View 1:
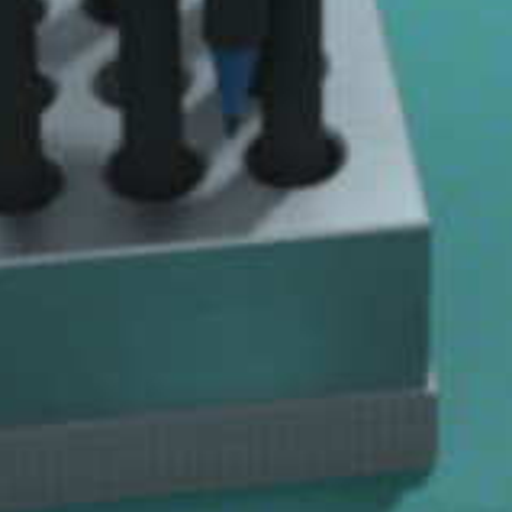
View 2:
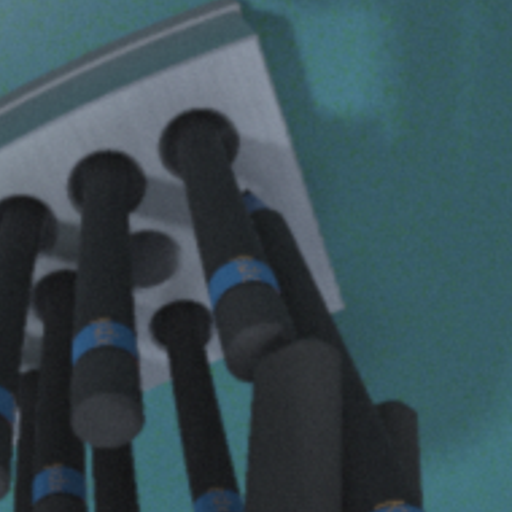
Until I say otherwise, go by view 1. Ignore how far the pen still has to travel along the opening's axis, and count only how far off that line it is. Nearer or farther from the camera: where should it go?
farther

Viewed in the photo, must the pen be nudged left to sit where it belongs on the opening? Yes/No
Yes

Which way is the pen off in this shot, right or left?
It's off to the right.

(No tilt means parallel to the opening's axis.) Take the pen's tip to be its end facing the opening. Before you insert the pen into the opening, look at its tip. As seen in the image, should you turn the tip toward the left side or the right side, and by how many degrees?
The right side, 2 degrees

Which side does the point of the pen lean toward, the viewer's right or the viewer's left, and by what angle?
The viewer's left, 2°
